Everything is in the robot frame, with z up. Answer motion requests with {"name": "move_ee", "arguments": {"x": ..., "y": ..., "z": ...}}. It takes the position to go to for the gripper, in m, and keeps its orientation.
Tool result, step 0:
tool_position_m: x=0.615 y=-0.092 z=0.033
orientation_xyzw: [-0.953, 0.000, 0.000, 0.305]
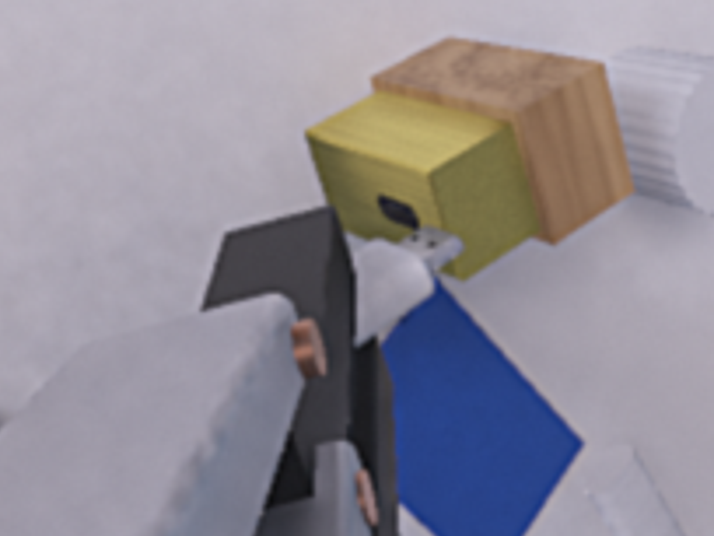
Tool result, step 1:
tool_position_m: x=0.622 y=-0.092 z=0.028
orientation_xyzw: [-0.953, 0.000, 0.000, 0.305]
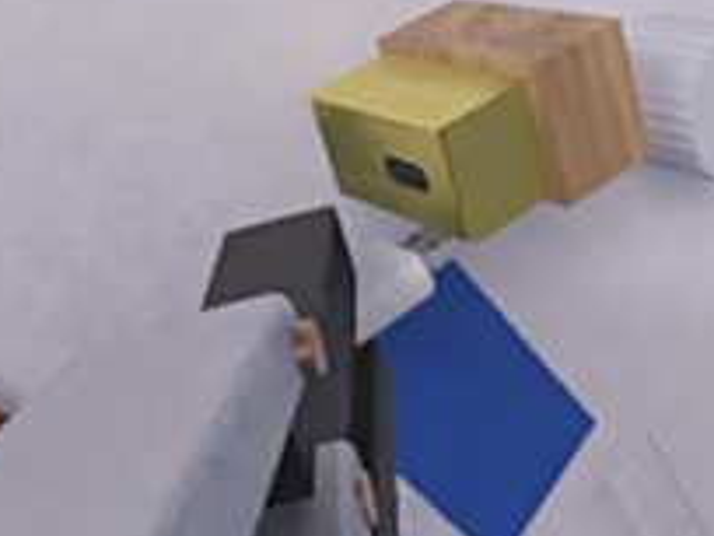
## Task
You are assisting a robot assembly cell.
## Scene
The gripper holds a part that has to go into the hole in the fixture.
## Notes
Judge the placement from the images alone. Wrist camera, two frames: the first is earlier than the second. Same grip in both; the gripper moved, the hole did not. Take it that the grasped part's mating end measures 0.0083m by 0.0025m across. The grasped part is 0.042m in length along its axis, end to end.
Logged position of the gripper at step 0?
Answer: x=0.615 y=-0.092 z=0.033

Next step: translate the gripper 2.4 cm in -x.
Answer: {"name": "move_ee", "arguments": {"x": 0.598, "y": -0.092, "z": 0.028}}
